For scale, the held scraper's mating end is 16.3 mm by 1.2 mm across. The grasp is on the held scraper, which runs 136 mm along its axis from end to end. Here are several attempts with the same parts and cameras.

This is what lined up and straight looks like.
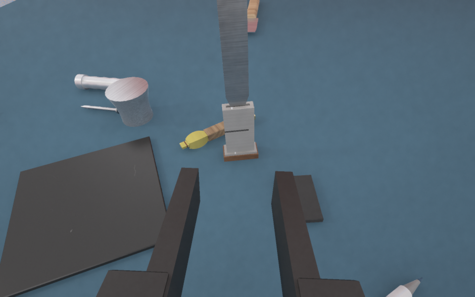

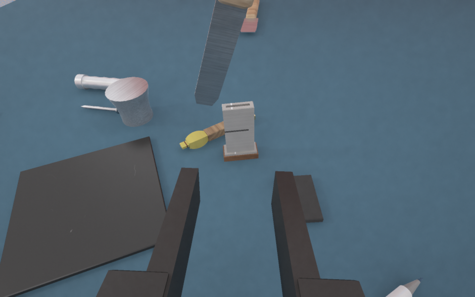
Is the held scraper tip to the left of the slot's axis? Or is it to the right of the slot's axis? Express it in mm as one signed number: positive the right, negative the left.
-23.6

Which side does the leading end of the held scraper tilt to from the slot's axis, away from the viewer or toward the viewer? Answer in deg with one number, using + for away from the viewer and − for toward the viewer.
9.5

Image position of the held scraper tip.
[204, 104]

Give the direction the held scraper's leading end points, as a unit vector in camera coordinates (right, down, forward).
[-0.28, 0.55, 0.79]

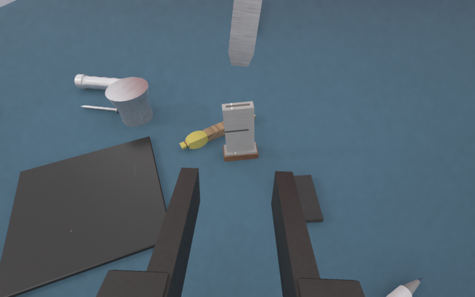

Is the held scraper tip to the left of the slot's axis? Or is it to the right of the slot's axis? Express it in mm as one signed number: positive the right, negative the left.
2.5

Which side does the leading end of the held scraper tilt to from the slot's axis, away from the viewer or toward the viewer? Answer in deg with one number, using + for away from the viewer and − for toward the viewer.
-13.0

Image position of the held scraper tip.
[239, 65]

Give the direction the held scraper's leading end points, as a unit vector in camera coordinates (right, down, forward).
[-0.12, 0.82, 0.57]
